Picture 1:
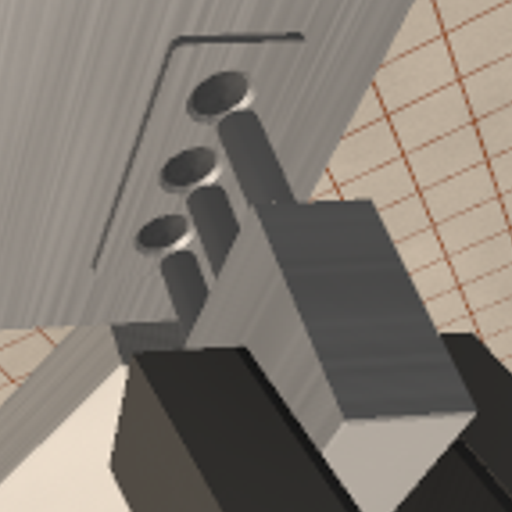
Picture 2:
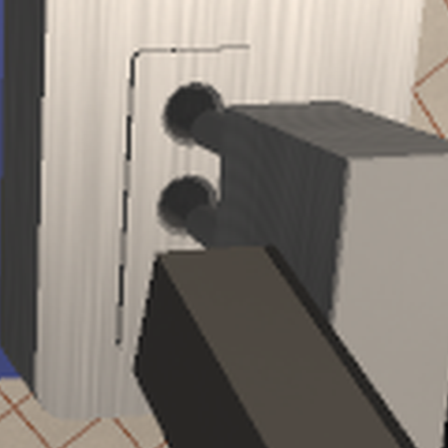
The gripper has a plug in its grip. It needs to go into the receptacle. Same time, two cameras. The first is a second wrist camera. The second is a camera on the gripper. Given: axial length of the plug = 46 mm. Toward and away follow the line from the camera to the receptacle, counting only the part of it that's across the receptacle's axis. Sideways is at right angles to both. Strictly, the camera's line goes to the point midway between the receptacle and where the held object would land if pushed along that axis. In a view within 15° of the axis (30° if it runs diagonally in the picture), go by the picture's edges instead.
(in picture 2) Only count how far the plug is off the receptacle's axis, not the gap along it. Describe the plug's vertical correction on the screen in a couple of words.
Move it up
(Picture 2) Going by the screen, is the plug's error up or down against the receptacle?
The error is down on the screen.
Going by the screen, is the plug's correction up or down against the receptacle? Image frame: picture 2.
The correction is up on the screen.
